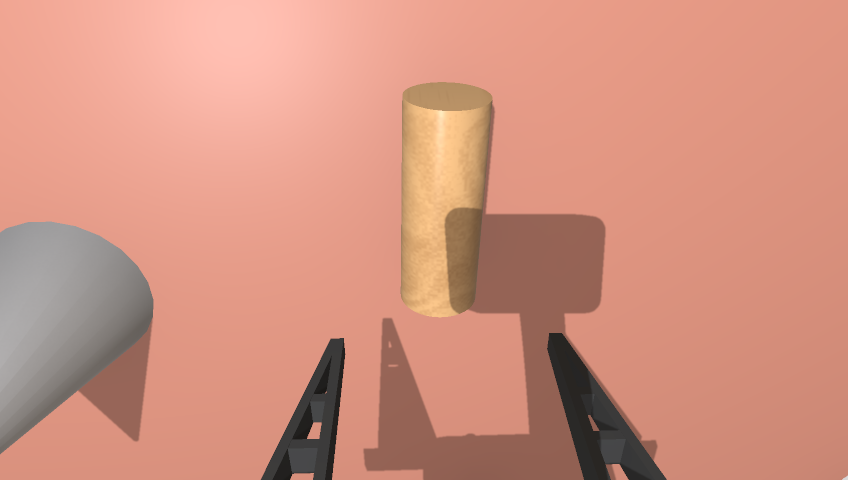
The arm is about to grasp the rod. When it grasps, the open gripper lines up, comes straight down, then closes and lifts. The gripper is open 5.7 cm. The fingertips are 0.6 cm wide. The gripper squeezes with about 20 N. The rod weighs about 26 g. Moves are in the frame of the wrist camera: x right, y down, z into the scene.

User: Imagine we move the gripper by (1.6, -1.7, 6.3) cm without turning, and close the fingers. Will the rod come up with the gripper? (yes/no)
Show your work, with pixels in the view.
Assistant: Open fingertips: (407, 272) and (556, 269)
Their height above the table: 0.2 cm
Way in: a finger hits the rod at (407, 306).
Answer: no
